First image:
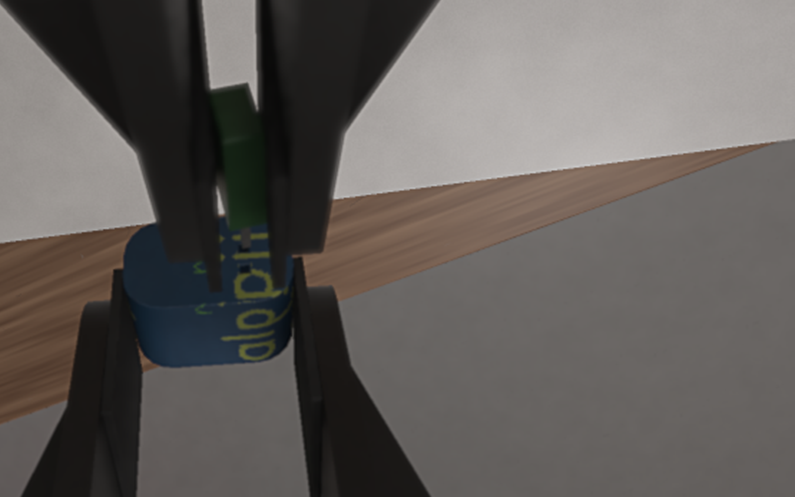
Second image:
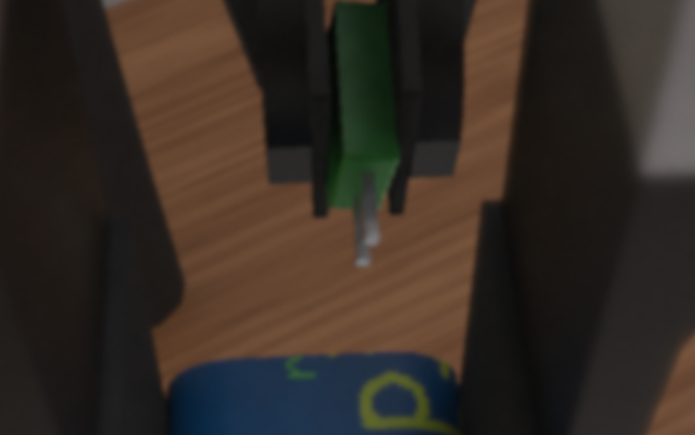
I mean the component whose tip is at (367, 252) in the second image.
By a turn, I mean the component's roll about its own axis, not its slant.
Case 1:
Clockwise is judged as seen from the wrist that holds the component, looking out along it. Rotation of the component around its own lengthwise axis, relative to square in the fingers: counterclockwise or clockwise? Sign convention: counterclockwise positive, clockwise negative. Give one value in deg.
10

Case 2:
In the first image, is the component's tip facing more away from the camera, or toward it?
Away
